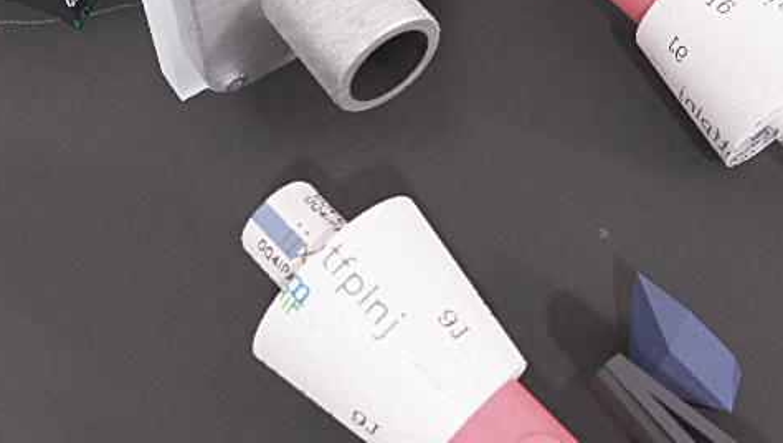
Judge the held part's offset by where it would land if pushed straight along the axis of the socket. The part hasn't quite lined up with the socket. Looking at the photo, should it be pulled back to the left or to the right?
It should be pulled back to the right.
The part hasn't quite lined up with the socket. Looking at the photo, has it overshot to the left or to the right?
It has overshot to the left.
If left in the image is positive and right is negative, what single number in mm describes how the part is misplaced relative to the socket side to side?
+33.4 mm
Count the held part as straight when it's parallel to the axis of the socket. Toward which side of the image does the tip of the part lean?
Left
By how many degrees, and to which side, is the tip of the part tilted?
7.8° to the left
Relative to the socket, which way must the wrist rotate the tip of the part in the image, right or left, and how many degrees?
Right, 7.8 degrees
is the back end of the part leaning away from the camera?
yes
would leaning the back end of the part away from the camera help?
no
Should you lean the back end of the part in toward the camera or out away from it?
toward
